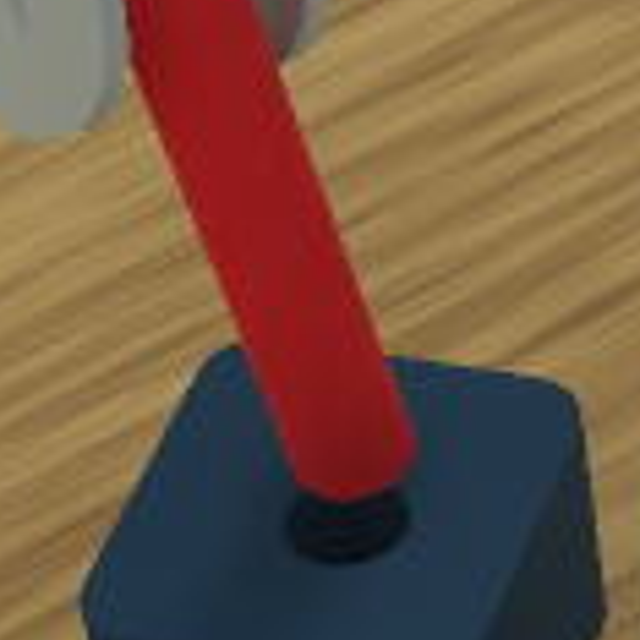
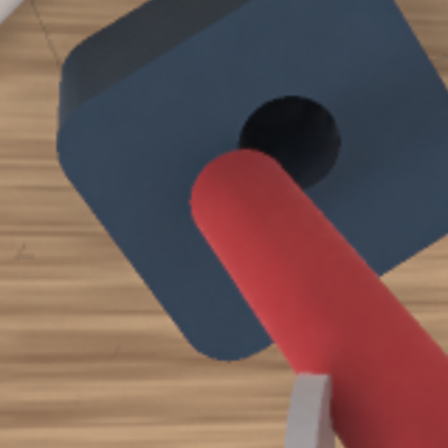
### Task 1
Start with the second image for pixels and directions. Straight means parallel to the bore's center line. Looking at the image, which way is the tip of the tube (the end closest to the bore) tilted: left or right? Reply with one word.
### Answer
left
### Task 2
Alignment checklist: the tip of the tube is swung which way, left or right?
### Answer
left
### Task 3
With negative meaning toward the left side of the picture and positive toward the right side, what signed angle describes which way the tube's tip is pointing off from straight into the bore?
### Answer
-10°
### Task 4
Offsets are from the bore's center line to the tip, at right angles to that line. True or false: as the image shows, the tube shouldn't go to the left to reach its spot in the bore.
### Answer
True
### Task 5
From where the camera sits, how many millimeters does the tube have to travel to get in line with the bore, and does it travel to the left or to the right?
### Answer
6.5 mm, to the right
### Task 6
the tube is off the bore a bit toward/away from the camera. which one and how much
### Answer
away, 3.5 mm
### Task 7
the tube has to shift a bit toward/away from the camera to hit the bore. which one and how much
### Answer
toward, 3.5 mm
